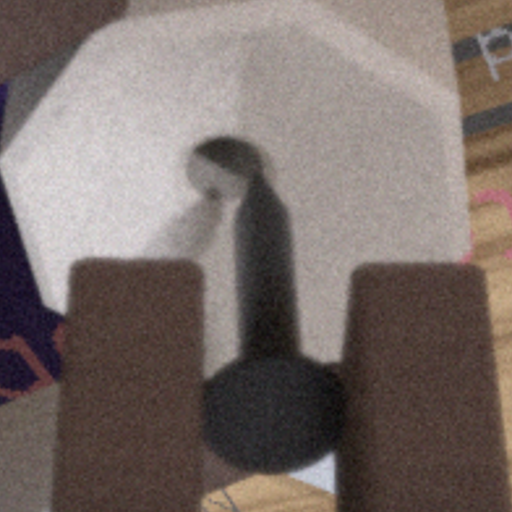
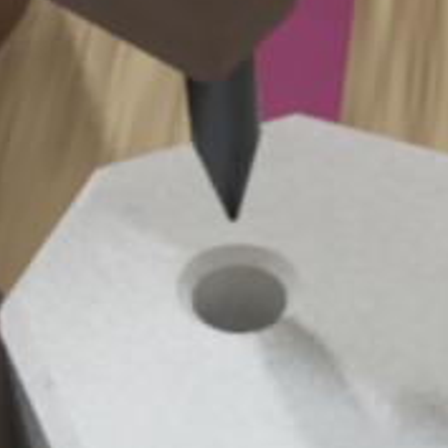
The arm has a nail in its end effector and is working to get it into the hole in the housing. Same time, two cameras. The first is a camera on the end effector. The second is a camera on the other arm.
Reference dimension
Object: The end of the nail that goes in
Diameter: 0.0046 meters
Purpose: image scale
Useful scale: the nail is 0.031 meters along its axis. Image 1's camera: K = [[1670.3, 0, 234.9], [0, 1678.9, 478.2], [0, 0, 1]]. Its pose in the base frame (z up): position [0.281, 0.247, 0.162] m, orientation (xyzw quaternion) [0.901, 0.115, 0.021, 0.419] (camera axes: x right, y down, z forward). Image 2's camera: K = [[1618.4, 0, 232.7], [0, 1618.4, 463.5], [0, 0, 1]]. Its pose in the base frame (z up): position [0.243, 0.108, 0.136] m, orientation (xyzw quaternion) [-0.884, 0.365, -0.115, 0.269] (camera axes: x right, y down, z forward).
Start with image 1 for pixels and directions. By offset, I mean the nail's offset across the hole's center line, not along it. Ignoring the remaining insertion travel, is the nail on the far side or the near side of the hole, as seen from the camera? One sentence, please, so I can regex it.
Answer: It is on the near side.

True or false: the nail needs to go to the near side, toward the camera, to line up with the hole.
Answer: False

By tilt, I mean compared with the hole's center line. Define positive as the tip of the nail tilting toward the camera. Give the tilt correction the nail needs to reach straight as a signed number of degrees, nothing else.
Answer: 5

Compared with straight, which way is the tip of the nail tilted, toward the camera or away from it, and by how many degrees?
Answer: Away from the camera, 5°

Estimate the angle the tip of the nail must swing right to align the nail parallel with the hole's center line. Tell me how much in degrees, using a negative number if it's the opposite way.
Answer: +1
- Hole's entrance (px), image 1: (224, 176)
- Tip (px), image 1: (259, 175)
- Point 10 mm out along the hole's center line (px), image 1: (224, 253)
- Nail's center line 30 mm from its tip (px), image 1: (273, 409)
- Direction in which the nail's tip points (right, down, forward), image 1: [-0.02, -0.66, 0.75]
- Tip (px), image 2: (233, 218)
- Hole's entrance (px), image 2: (239, 288)
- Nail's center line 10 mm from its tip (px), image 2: (222, 95)
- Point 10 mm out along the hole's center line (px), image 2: (239, 175)
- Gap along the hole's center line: 0.003 m
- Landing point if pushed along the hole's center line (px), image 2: (233, 250)
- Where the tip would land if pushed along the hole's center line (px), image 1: (259, 154)

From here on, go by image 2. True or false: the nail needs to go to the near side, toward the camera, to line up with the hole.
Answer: True

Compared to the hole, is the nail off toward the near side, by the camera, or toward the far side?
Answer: Toward the far side, 4 mm.
